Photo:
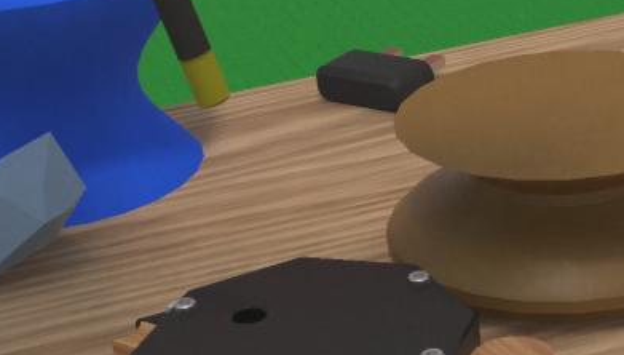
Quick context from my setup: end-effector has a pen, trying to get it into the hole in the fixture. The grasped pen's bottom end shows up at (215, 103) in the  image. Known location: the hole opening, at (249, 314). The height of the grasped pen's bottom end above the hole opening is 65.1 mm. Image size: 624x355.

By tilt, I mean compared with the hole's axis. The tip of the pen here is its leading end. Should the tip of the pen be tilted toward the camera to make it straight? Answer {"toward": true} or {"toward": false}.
{"toward": false}
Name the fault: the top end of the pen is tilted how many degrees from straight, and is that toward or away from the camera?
7 degrees away from the camera
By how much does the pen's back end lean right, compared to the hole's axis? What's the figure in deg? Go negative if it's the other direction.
-14
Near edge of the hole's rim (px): (250, 322)
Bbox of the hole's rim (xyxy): [231, 306, 266, 323]
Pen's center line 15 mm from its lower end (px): (193, 51)
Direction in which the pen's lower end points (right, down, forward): [0.34, 0.89, 0.28]
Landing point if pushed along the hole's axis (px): (246, 319)
